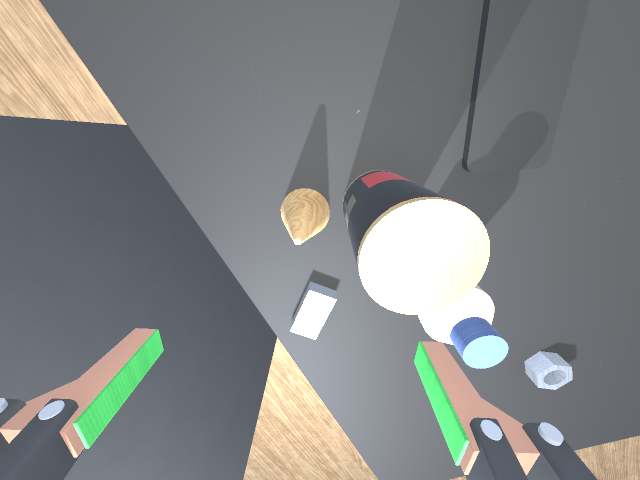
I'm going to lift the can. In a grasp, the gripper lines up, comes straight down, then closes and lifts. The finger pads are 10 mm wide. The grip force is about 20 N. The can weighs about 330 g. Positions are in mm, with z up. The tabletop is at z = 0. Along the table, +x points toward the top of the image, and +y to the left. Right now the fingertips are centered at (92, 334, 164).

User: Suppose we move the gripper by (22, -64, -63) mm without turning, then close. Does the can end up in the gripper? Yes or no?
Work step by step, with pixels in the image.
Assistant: Open fingertips: (327, 230) and (495, 238)
Their height above the table: 101 mm
Way in: clear.
The fingers overlap it by 21 mm from their tips.
Width at the pads: 65 mm
Once gripped, the pads press on it head-on.
Weight: about 330 g
Center of mass: (392, 224), 7 mm horizontally from the middle of where it's gripped
The pads can hold that.
Answer: Yes

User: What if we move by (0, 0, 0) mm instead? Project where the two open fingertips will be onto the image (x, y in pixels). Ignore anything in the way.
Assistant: (161, 340) and (416, 351)

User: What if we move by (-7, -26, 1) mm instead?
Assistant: (231, 356) and (481, 368)

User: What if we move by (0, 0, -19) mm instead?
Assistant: (186, 308) and (402, 318)

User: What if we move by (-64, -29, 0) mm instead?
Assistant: (254, 444) and (458, 453)
